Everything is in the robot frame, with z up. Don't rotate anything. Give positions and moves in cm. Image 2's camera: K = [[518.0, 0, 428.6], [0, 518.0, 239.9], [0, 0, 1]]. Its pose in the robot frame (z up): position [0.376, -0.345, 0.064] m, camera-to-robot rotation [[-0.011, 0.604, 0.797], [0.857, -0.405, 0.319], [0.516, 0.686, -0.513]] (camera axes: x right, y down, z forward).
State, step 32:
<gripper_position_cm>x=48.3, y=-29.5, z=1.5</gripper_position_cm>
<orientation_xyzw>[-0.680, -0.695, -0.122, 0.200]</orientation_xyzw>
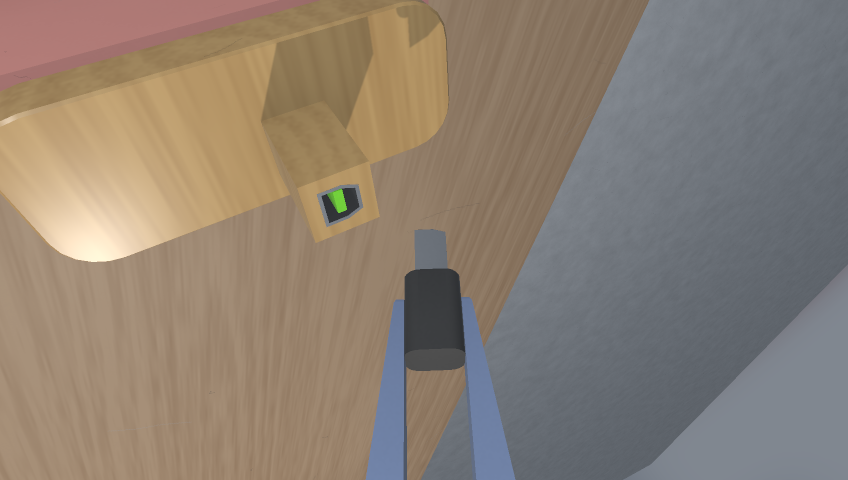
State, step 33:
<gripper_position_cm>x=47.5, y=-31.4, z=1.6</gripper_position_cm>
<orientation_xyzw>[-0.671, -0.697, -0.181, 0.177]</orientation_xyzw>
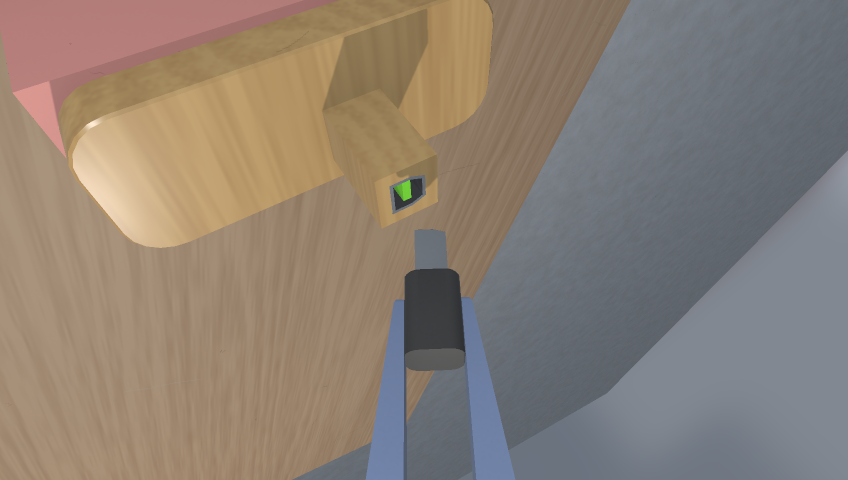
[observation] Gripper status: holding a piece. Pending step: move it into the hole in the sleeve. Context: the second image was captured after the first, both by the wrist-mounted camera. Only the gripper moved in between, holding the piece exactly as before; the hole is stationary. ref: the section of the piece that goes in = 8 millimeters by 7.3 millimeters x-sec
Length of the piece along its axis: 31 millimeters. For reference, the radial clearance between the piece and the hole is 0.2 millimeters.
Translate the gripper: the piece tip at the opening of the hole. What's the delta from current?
x=-0.7, y=0.0, z=-1.0
